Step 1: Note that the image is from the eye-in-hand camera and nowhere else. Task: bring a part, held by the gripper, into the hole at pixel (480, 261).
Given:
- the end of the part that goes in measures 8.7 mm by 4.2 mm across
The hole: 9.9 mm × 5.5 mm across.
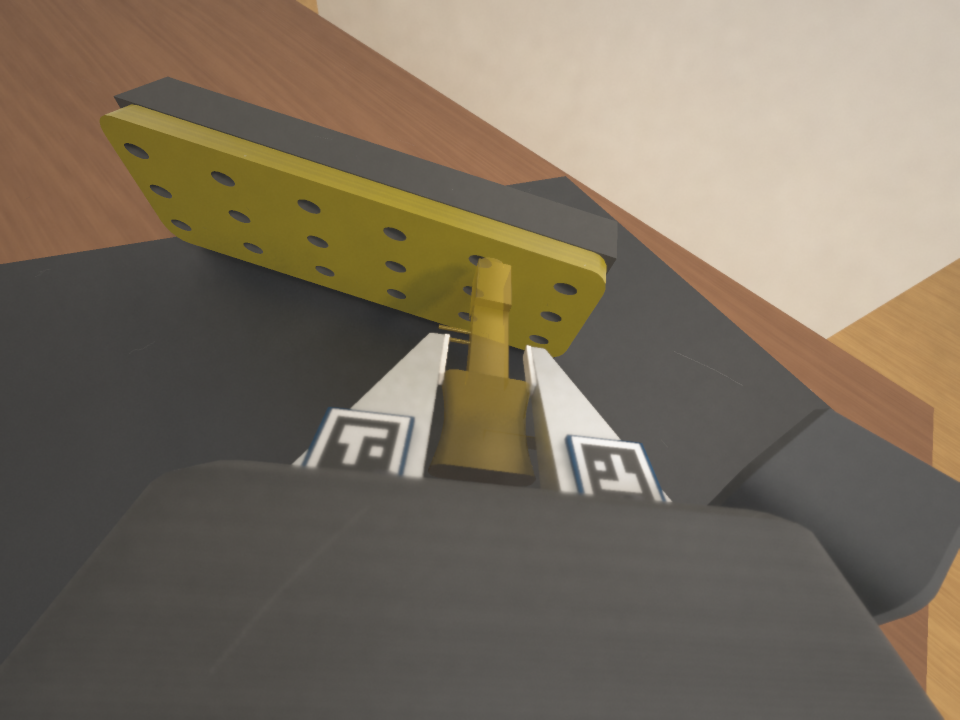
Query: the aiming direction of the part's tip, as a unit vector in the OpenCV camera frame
[0.05, -0.80, 0.60]
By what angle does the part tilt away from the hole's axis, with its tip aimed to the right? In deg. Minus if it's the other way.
-11
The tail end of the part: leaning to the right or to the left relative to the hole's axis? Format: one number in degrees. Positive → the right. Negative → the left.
11
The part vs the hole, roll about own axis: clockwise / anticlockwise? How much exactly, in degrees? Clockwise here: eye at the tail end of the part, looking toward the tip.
clockwise, 3 deg
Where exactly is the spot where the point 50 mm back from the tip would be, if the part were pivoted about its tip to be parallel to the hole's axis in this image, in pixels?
(451, 372)
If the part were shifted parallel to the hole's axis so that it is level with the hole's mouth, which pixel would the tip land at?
(499, 243)
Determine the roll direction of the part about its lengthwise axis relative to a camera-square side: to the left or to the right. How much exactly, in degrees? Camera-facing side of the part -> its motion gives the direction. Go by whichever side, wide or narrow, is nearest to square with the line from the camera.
right, 12 deg
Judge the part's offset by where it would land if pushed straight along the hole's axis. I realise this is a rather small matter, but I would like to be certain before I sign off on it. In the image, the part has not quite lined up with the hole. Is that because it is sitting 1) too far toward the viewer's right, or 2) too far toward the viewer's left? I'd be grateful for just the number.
1
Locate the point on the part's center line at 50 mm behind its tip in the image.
(486, 376)
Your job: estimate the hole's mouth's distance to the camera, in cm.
14.5 cm
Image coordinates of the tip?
(492, 262)
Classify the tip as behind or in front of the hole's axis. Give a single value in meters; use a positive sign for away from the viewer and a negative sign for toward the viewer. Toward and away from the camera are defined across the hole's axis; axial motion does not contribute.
-0.0113
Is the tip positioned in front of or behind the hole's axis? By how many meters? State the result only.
in front, 0.0113 m
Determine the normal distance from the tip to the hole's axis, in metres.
0.0121 m
